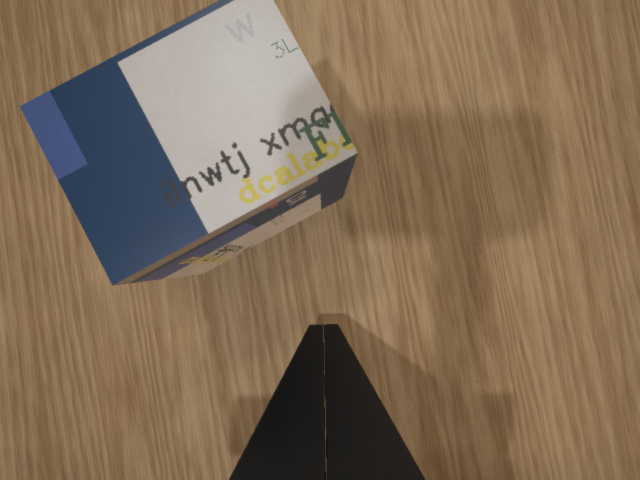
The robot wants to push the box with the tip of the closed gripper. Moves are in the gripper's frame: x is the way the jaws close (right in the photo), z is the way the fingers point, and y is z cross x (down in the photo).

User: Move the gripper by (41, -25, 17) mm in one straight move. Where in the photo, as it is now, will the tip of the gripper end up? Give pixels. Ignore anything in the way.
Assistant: (436, 249)

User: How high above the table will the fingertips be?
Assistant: 9 mm

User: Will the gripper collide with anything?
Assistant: No.

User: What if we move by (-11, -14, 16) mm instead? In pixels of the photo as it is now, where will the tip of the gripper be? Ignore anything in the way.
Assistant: (294, 277)

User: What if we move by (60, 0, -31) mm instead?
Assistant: (527, 408)
